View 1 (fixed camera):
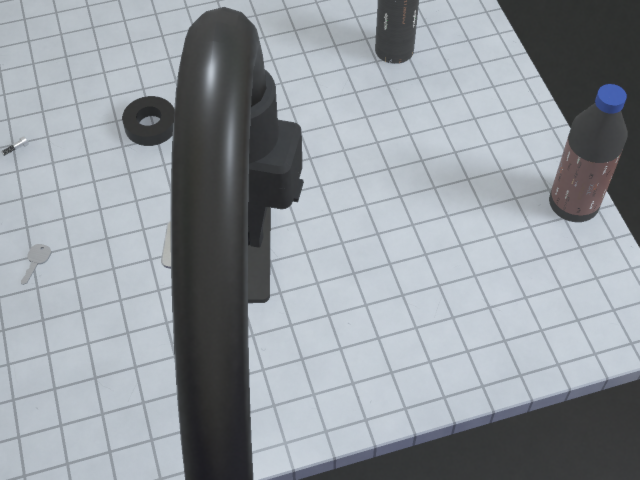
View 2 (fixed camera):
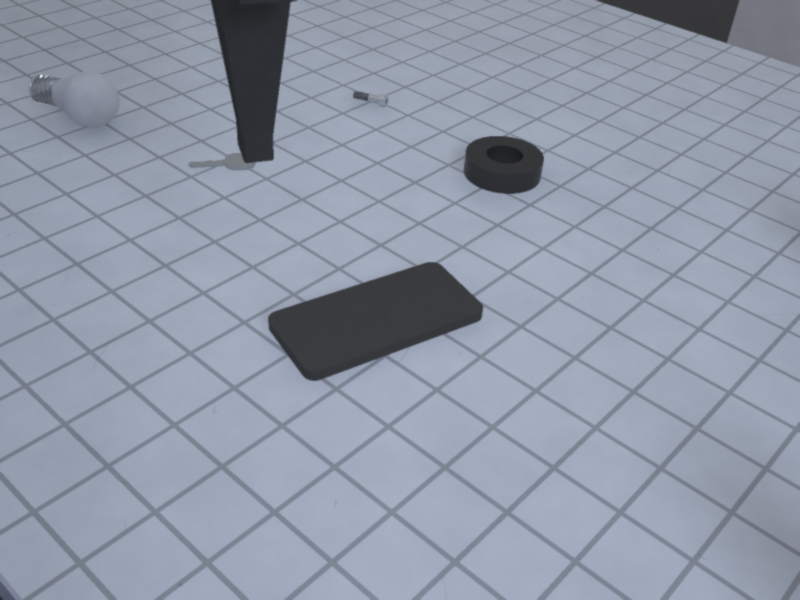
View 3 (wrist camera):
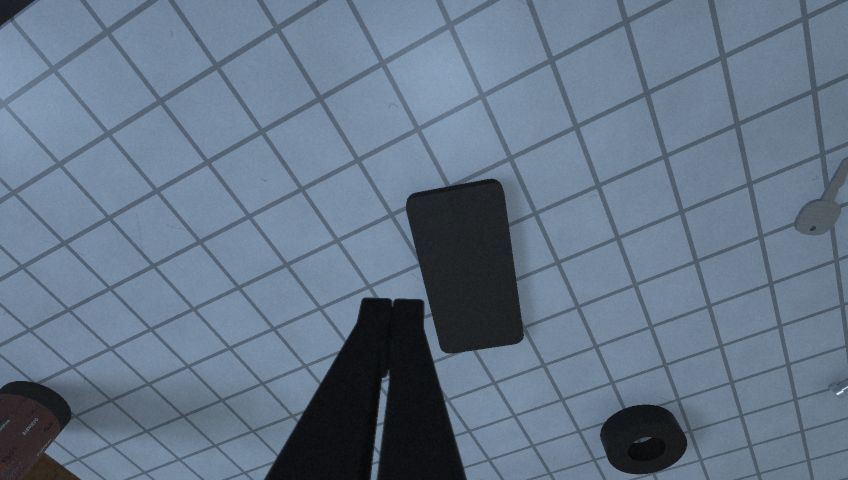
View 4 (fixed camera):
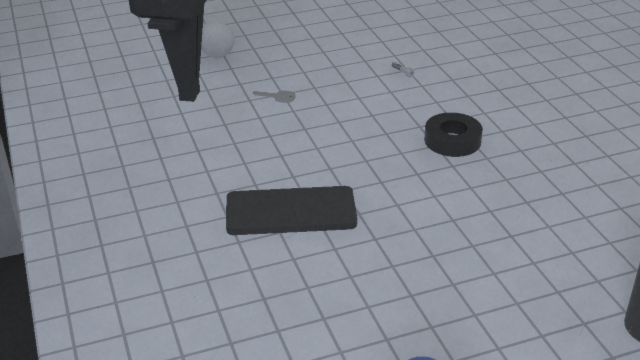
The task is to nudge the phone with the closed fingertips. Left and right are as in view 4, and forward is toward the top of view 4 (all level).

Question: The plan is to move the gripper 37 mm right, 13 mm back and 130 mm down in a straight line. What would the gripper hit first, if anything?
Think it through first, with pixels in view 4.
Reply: Path of the gripper's tip: [189, 95] to [237, 213]
Height above the table: 164 mm to 33 mm
Nothing is in the way.
Answer: Nothing
